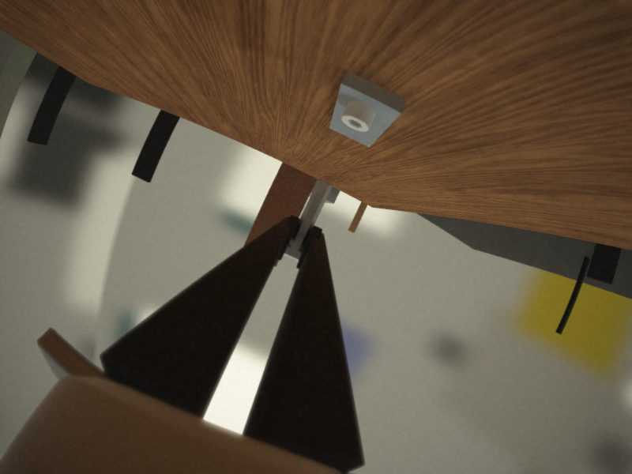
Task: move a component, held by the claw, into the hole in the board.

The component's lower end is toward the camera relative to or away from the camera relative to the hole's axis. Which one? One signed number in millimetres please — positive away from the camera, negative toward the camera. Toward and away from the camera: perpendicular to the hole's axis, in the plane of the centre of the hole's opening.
-4

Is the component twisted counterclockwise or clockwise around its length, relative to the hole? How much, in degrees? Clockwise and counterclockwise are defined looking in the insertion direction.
Can't tell exactly from this view: probably between 18 deg clockwise and 12 deg counterclockwise. I'd look again from closer, or from another side.

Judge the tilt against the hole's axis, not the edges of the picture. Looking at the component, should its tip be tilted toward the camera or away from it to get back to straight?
away

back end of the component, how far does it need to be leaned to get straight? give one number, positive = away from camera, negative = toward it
-5°

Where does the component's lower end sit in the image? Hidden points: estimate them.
[325, 182]

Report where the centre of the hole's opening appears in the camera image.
[354, 123]

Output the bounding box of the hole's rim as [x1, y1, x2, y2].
[348, 120, 361, 127]

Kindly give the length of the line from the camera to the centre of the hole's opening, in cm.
16.3 cm

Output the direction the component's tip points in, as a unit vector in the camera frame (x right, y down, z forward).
[0.43, -0.89, -0.14]

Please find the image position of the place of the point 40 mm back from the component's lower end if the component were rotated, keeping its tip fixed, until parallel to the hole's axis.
[294, 247]

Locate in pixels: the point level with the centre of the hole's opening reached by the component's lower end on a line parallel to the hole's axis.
[355, 121]
